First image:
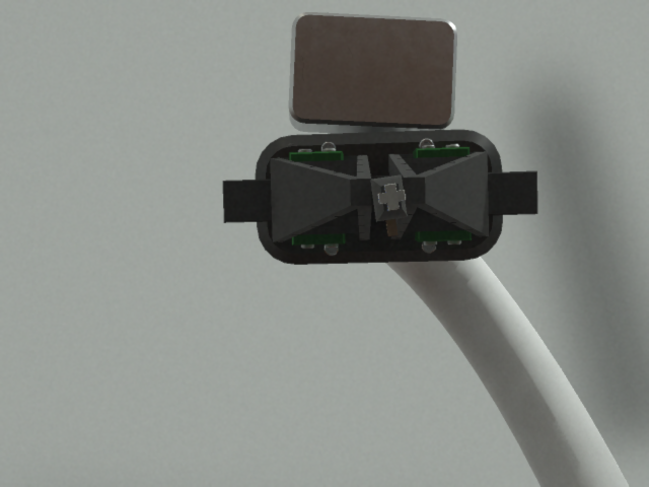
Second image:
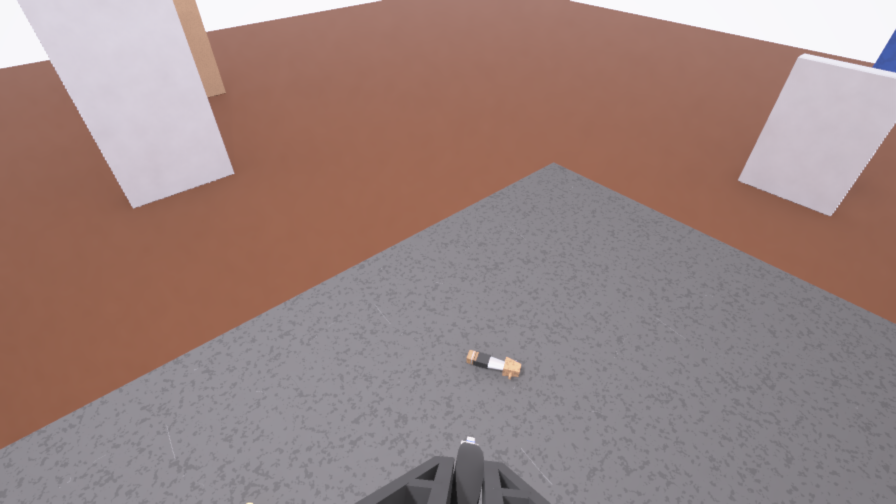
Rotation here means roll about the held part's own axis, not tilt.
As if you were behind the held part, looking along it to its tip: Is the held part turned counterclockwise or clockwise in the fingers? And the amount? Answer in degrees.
clockwise, 6.8 degrees

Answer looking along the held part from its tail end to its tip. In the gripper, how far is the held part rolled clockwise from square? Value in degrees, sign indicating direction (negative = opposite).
+6.8

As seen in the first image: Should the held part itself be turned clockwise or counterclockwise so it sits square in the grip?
clockwise
